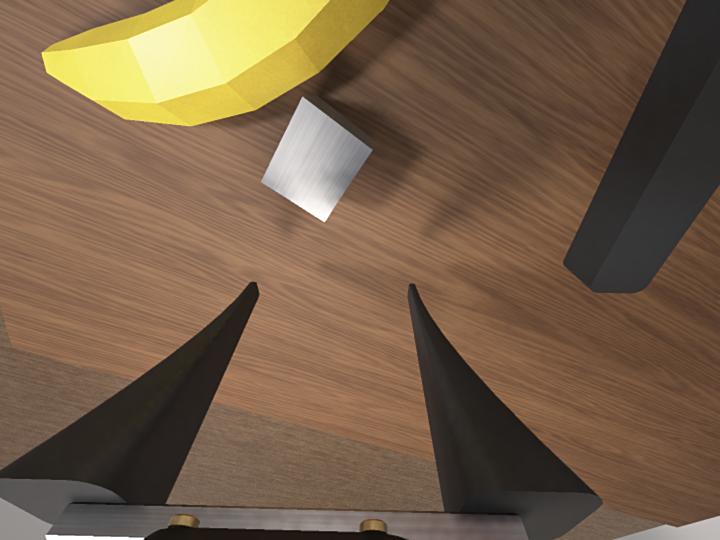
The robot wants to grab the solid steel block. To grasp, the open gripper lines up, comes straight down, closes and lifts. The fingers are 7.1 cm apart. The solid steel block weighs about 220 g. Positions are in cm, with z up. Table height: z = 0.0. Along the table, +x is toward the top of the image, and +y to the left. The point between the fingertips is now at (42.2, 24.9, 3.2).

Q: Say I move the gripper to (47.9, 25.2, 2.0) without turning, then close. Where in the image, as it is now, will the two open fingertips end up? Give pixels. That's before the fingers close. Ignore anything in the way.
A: (231, 155) and (409, 156)

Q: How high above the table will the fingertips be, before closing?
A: 2.0 cm

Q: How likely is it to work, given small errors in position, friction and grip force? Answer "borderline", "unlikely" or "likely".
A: likely

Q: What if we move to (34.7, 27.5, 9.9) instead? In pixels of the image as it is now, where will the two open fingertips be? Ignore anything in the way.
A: (179, 525) and (347, 530)

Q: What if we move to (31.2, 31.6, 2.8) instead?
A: (198, 407) and (297, 409)

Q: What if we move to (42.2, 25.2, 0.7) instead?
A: (268, 261) and (397, 262)

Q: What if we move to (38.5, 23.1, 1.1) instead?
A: (310, 316) and (426, 318)

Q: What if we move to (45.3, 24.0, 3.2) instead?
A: (265, 228) and (438, 229)
